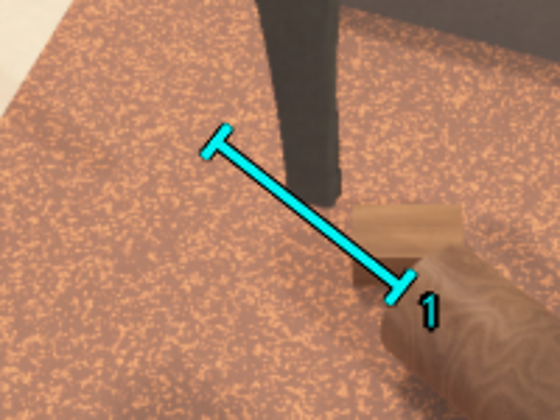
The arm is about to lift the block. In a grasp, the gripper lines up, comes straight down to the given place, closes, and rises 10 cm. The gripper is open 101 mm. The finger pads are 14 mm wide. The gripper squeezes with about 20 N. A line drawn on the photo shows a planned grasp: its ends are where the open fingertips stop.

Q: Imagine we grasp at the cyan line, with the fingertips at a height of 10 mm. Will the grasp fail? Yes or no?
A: Yes
